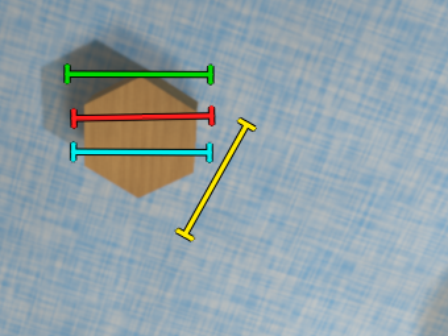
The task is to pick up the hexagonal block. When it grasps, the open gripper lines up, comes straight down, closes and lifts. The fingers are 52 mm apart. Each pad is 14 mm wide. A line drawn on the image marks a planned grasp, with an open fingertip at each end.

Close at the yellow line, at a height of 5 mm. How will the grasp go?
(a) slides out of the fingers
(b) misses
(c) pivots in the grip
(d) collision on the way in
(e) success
b
